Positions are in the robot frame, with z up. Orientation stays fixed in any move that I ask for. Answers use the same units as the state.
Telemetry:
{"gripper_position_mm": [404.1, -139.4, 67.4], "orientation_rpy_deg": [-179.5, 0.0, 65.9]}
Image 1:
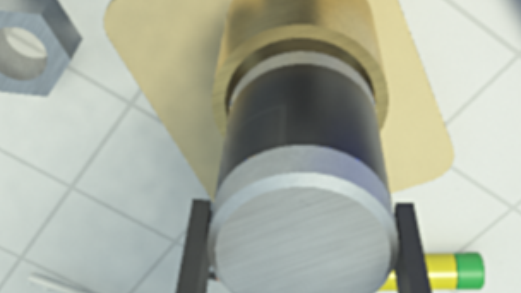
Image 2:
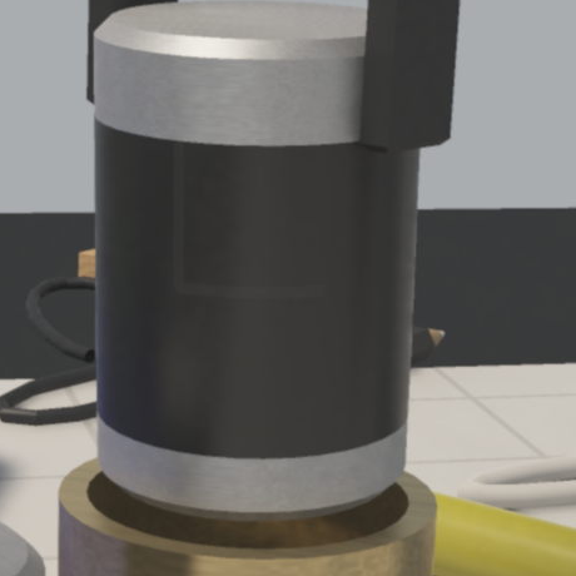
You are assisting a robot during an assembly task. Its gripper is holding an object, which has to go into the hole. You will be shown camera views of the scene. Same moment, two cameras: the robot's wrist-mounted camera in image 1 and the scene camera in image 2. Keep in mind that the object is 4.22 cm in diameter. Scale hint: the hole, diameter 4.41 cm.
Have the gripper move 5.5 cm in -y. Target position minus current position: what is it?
[0.0, -55.0, 0.0]
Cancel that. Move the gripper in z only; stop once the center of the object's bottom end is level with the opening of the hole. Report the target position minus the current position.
[0.0, 0.0, -2.8]
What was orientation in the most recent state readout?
[-179.5, 0.0, 65.9]
